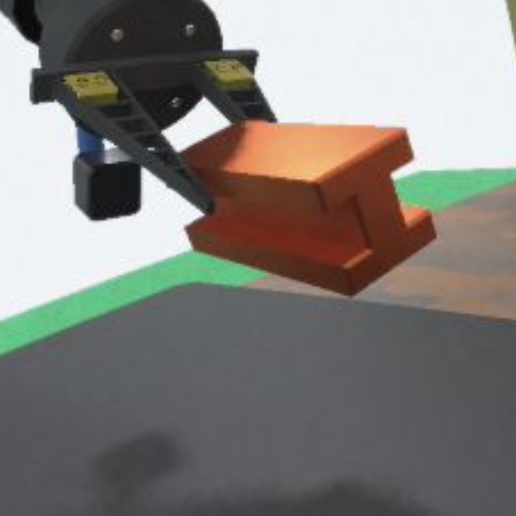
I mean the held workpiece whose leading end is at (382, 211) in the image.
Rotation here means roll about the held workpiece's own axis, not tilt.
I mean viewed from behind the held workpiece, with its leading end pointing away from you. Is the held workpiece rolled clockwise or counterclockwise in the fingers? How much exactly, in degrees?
clockwise, 18.2°
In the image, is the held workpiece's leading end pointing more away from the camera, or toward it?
toward
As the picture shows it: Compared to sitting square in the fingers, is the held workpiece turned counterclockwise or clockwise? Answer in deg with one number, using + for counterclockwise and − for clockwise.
18.2
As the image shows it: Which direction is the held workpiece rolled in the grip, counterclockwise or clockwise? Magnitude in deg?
counterclockwise, 18.2°
